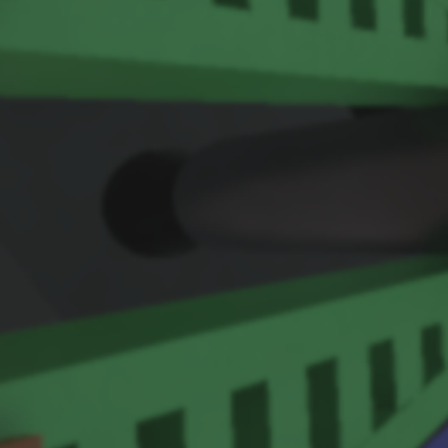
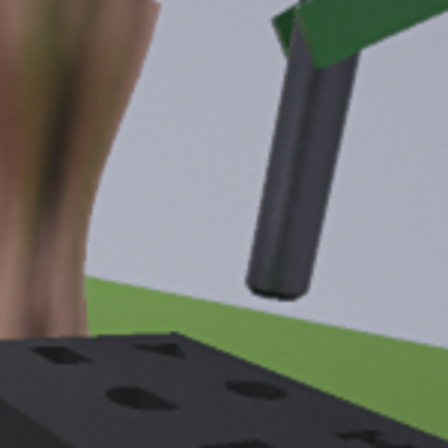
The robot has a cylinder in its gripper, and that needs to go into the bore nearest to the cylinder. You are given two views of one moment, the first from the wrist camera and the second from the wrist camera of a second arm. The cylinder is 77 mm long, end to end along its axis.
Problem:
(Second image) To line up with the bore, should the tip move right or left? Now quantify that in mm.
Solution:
0.0 mm
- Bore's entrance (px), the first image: (165, 202)
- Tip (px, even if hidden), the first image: (231, 195)
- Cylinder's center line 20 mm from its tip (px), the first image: (306, 189)
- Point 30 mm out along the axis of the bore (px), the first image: (262, 195)
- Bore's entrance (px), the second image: (255, 389)
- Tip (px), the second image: (274, 296)
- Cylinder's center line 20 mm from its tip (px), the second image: (293, 202)
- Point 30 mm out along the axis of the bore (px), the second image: (282, 255)
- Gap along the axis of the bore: 21.2 mm
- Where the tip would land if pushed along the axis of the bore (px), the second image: (255, 389)
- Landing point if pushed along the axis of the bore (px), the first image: (166, 200)
